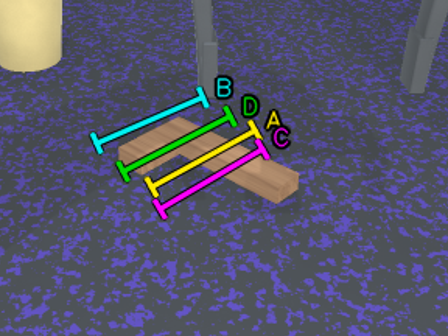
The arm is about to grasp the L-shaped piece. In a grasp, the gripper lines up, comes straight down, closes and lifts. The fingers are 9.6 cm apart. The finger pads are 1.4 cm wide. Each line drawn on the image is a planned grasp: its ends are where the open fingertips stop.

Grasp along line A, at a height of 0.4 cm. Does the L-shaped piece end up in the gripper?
Yes.
